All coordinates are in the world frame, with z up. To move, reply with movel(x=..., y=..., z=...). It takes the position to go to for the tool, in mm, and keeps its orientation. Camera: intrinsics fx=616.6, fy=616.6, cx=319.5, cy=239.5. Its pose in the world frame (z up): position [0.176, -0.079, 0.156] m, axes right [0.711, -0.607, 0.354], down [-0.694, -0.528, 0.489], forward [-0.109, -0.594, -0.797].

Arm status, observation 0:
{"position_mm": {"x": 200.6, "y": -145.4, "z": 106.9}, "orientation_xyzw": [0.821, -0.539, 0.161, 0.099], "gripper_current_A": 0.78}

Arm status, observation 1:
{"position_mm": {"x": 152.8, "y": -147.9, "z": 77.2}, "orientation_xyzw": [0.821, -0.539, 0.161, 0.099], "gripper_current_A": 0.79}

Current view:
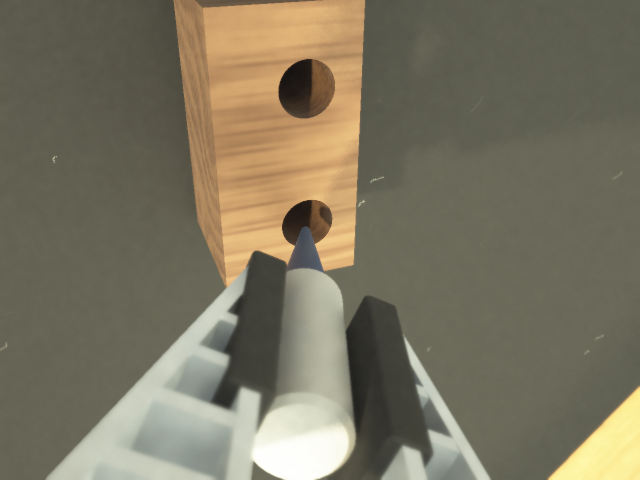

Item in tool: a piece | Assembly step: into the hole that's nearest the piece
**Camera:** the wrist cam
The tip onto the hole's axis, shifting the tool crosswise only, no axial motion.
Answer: movel(x=154.3, y=-147.2, z=77.2)
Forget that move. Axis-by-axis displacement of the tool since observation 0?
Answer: {"x": -47.8, "y": -2.5, "z": -29.7}
